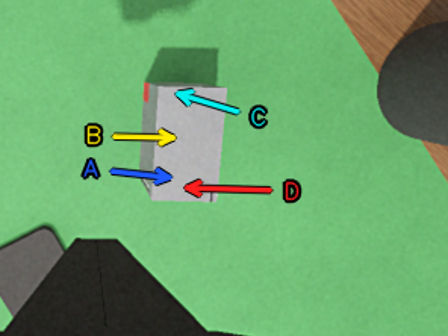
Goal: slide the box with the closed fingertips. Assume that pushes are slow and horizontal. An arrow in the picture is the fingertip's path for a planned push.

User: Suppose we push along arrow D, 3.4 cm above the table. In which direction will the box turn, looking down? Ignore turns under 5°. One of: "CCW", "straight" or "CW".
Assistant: CW
